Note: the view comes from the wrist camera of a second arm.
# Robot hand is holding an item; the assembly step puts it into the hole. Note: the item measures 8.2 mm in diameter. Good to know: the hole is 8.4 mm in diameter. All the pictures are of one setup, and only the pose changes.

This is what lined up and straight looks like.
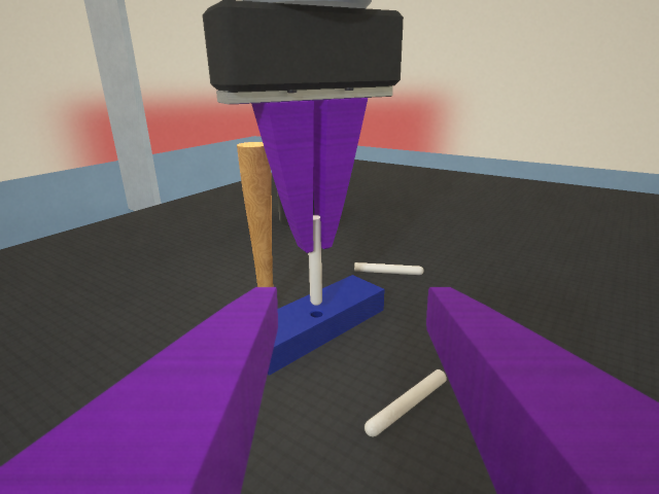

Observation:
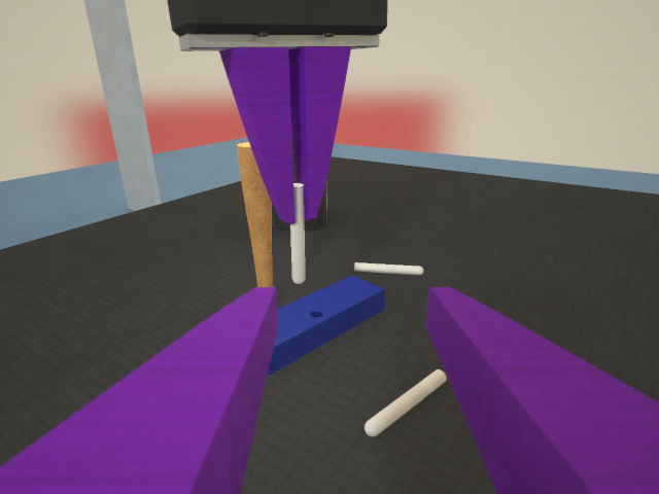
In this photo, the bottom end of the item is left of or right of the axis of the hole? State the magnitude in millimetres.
Left, 10.9 mm
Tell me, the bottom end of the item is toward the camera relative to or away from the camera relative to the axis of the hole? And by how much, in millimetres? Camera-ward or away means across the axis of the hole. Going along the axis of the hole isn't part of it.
Toward, 15.2 mm
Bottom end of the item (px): (298, 283)
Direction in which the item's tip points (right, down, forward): [-0.01, 0.92, 0.39]
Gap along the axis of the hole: 32.2 mm

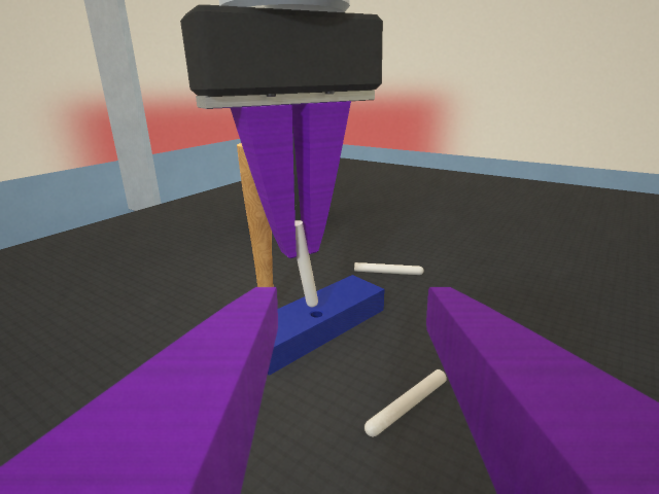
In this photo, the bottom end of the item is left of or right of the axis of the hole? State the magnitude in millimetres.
Left, 2.3 mm
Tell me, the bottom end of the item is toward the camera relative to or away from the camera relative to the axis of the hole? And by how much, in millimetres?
Away, 0.7 mm
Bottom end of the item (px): (313, 305)
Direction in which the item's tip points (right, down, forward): [0.15, 0.88, 0.45]
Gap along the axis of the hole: 5.7 mm

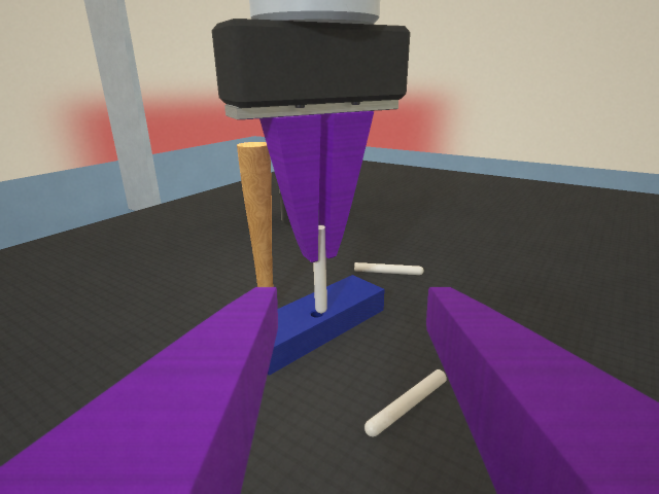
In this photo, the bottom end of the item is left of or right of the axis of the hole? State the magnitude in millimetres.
Right, 3.1 mm
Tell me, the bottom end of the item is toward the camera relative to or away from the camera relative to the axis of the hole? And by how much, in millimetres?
Away, 1.1 mm
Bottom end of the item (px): (321, 312)
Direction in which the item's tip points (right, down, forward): [0.02, 0.92, 0.39]
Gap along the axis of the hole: 0.2 mm

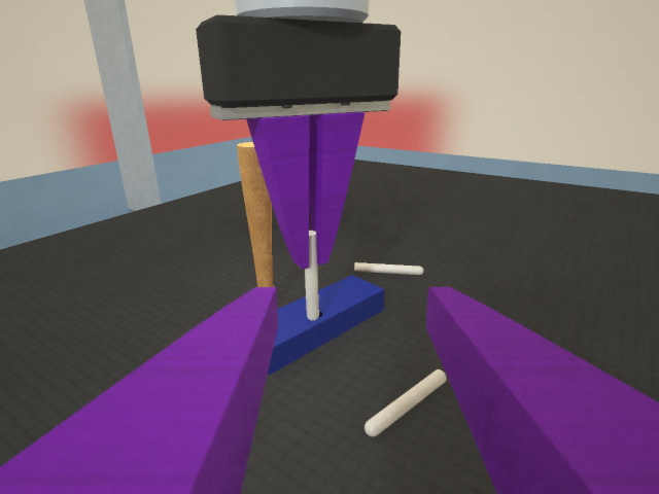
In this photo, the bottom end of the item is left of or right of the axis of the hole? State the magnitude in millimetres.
Left, 2.6 mm
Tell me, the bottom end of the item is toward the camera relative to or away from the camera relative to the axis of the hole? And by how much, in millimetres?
Toward, 7.8 mm
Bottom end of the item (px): (313, 319)
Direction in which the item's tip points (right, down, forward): [0.02, 0.92, 0.40]
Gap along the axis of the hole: 0.2 mm

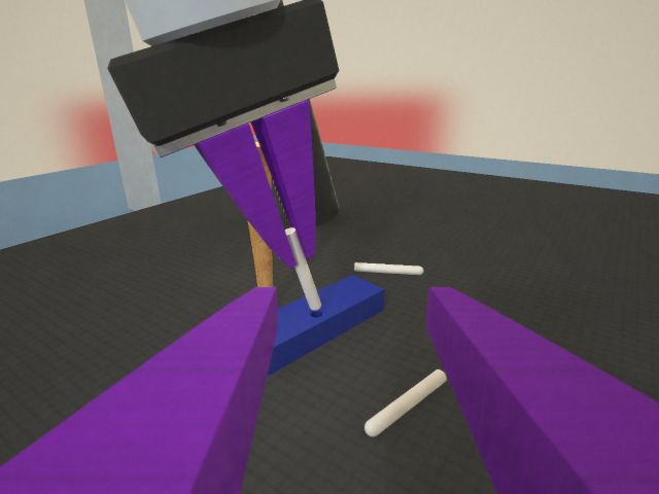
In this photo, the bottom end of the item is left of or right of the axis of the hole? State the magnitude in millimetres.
0.0 mm
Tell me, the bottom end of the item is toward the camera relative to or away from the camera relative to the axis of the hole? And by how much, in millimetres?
Toward, 1.5 mm
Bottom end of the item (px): (316, 308)
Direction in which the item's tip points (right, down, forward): [0.25, 0.82, 0.51]
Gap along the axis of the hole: 4.6 mm

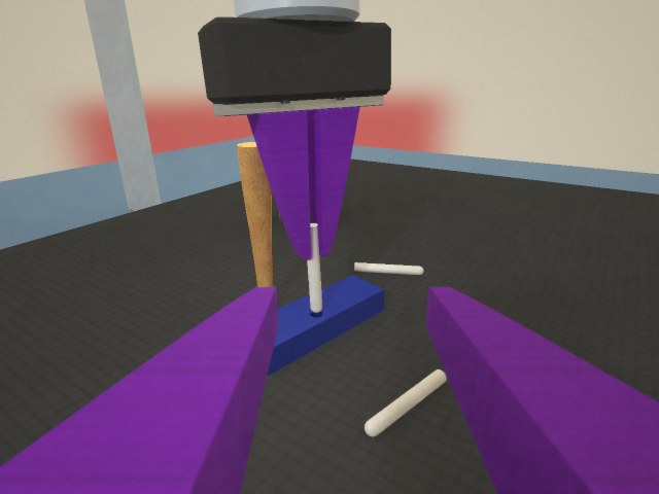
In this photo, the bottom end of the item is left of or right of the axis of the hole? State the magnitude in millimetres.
0.0 mm
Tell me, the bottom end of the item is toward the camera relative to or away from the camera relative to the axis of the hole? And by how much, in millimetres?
Toward, 0.1 mm
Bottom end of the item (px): (316, 311)
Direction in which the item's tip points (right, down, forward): [0.05, 0.94, 0.35]
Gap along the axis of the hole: 1.3 mm

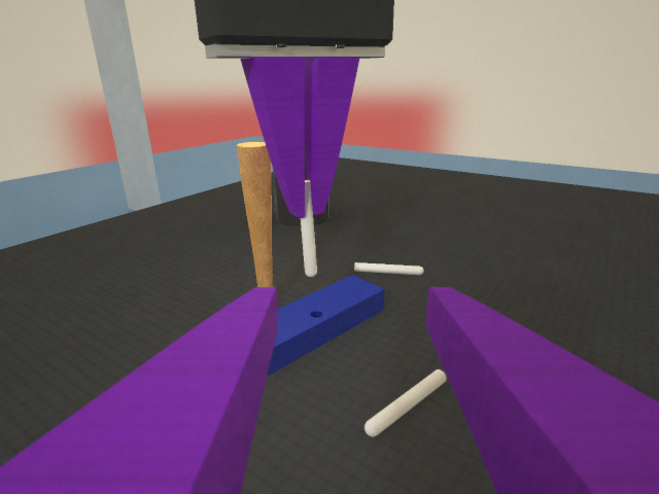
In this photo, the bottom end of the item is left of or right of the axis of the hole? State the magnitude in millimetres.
Left, 2.8 mm
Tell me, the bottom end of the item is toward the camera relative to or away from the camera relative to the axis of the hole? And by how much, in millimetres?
Toward, 0.5 mm
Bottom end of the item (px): (311, 276)
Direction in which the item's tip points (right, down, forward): [0.06, 0.96, 0.26]
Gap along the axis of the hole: 28.9 mm
